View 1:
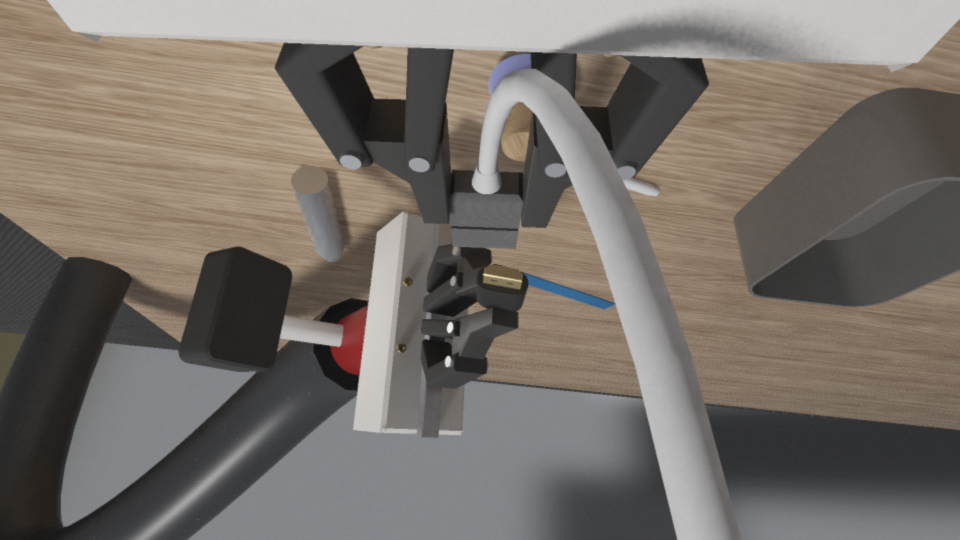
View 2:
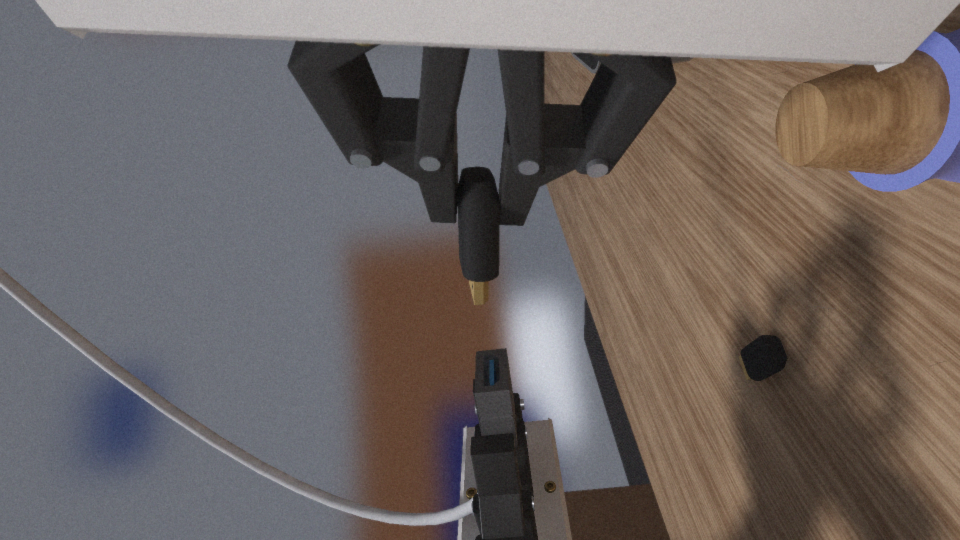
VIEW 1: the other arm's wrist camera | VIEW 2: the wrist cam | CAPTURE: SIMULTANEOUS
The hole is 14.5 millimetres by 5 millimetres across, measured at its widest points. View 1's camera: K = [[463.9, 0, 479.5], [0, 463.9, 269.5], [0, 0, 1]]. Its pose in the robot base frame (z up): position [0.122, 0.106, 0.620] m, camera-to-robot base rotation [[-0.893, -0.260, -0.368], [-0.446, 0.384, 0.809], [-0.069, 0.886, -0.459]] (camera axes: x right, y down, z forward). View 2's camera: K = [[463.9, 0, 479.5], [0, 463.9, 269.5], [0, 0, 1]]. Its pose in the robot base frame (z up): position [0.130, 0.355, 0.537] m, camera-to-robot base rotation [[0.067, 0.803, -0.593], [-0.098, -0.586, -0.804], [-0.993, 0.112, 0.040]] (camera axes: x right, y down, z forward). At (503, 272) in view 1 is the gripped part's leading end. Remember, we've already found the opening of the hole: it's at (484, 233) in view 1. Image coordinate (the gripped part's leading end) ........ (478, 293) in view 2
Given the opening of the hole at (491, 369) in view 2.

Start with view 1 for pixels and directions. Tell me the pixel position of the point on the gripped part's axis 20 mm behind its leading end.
(501, 290)
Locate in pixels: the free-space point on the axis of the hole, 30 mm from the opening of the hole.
(482, 278)
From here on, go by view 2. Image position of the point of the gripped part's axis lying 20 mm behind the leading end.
(478, 232)
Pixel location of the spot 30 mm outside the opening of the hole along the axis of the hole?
(477, 287)
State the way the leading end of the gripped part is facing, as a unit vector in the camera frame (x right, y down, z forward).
[0.01, 0.88, 0.47]
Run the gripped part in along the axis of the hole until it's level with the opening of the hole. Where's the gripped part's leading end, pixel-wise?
(489, 354)
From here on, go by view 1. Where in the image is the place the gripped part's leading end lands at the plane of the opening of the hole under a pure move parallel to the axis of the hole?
(508, 236)
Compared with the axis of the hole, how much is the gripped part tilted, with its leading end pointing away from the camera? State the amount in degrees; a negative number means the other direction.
-7.7
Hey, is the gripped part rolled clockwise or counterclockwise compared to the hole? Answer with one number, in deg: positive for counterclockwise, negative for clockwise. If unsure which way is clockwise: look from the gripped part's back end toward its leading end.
8.4
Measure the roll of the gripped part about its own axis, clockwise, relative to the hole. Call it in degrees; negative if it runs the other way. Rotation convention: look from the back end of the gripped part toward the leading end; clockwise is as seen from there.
-8.4
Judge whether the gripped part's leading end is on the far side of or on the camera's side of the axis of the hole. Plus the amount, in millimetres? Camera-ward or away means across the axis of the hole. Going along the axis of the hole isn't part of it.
camera's side, 0.3 mm
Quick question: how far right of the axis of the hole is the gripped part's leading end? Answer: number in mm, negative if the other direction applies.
7.4
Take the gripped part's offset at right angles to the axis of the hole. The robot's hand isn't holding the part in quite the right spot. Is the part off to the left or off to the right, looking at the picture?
It's off to the right.
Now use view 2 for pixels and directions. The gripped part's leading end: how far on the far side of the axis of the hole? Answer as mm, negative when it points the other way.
7.4
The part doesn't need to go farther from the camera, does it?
No, it doesn't.
